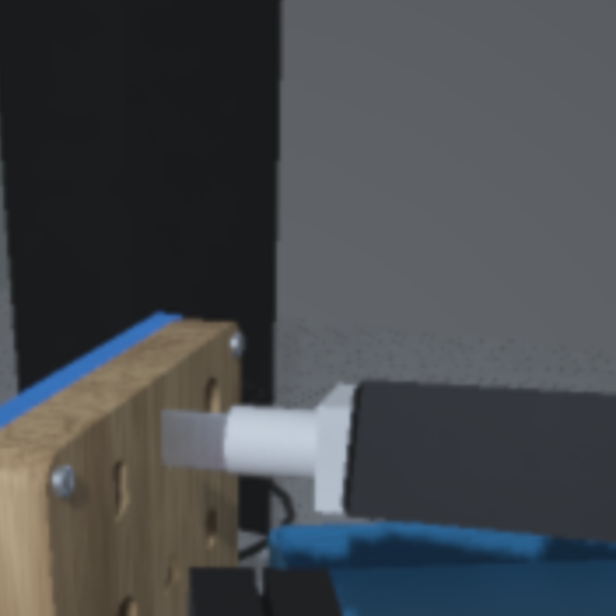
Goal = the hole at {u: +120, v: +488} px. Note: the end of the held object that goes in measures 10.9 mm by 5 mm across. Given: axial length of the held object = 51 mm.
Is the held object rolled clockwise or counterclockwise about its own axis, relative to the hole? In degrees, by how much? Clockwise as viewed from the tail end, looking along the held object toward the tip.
Can't tell exactly from this view: probably between 9.0 degrees clockwise and 19.0 degrees counterclockwise. I'd look again from closer, or from another side.
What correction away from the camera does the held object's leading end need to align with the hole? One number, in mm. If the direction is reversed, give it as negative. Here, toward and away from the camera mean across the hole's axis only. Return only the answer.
3
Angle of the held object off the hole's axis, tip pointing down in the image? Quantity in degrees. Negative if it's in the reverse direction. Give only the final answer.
0.6
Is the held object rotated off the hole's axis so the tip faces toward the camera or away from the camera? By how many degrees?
away, 0.5 degrees
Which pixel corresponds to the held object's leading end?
(165, 435)
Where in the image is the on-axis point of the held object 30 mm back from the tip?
(320, 446)
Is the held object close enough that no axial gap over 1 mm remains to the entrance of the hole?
no
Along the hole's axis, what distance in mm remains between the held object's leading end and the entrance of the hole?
9 mm
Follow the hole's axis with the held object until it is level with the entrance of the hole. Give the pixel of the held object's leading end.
(120, 432)
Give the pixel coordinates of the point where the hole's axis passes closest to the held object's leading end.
(164, 492)
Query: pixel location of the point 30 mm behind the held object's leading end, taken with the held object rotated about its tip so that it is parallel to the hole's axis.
(320, 447)
